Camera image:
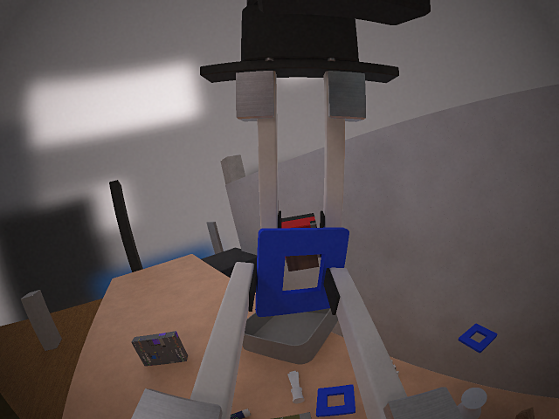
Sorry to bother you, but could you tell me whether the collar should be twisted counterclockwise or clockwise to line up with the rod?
Counterclockwise
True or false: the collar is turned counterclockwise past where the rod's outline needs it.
False
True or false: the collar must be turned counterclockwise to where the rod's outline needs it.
True
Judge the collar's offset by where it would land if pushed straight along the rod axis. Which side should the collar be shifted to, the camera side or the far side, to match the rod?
The camera side, 4.8 mm.
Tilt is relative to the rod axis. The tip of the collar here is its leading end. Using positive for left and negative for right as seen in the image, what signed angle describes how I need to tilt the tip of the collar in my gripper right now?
-19.9°
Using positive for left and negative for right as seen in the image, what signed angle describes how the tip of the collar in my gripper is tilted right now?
19.9°
